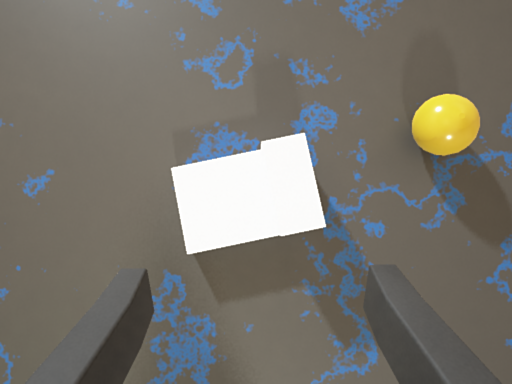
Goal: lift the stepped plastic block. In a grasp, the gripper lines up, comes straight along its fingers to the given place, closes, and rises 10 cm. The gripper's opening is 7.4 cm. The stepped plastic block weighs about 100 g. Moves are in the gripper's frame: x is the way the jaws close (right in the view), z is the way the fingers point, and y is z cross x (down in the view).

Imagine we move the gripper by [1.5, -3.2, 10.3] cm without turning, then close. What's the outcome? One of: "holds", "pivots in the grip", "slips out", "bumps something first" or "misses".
misses

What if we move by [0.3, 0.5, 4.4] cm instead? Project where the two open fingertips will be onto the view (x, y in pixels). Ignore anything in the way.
[184, 235] and [343, 232]

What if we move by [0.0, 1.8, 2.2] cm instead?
[170, 290] and [345, 287]

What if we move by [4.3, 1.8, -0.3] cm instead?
[276, 334] and [483, 331]

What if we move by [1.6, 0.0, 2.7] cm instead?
[207, 246] and [385, 243]

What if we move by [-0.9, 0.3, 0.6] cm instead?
[131, 286] and [333, 283]

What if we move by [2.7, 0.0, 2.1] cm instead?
[231, 254] and [416, 251]
